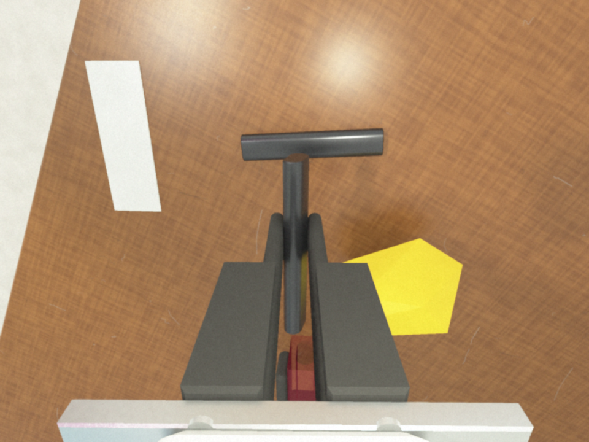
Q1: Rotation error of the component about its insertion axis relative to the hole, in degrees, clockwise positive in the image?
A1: +11.6
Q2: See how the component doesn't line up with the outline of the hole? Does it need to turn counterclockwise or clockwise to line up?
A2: counterclockwise
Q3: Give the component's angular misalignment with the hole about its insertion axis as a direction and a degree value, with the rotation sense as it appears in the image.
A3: clockwise 11.6 deg
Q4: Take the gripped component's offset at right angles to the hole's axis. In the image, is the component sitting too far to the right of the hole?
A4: No
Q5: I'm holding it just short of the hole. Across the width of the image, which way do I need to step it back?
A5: To the right.
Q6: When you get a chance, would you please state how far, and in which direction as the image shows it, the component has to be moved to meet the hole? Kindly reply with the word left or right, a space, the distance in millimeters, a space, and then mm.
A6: right 5.1 mm
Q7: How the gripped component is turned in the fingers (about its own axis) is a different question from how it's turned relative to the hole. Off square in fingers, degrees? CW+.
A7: +16.2°
